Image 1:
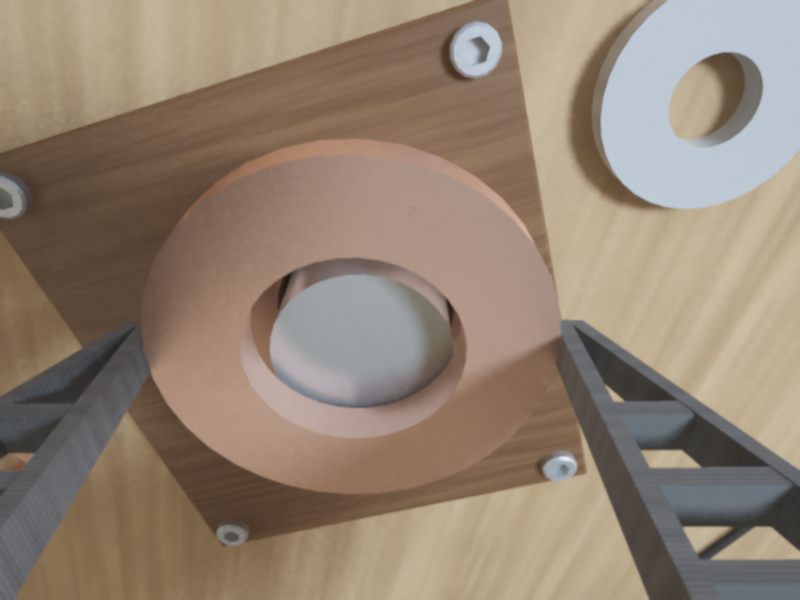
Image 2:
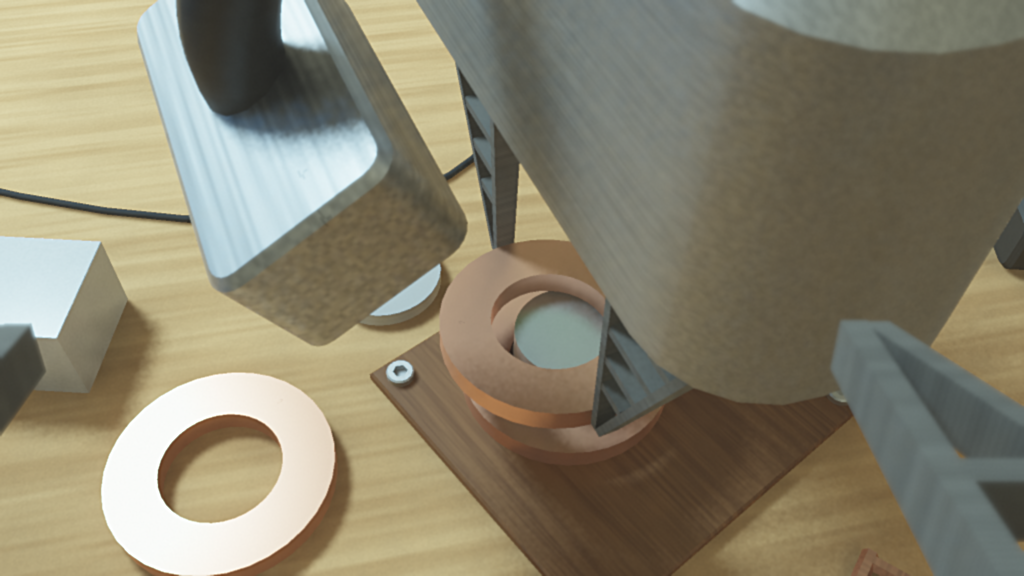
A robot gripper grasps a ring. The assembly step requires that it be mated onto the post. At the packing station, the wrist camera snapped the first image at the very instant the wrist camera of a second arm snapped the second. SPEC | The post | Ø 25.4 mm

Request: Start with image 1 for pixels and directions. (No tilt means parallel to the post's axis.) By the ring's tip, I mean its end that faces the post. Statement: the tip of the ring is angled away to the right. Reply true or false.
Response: false
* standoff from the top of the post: 1.2 mm
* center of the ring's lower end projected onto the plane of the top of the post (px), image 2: (550, 339)
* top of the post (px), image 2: (569, 330)
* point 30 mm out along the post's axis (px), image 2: (578, 242)
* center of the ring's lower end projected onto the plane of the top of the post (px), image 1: (357, 325)

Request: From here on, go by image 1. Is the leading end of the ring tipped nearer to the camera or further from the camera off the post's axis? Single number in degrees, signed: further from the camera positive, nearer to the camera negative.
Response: -2
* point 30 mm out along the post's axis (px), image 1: (344, 548)
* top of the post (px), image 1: (362, 355)
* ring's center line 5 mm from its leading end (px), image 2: (552, 321)
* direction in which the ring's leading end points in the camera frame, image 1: [-0.03, -0.53, 0.85]
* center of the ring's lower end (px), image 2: (550, 335)

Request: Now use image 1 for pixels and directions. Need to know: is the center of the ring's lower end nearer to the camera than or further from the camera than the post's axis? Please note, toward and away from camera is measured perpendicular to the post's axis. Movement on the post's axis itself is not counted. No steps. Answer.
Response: nearer

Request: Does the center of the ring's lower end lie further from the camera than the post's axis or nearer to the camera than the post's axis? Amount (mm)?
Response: 4.9 mm nearer
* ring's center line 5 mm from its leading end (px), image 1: (355, 353)
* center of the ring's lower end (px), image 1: (356, 330)
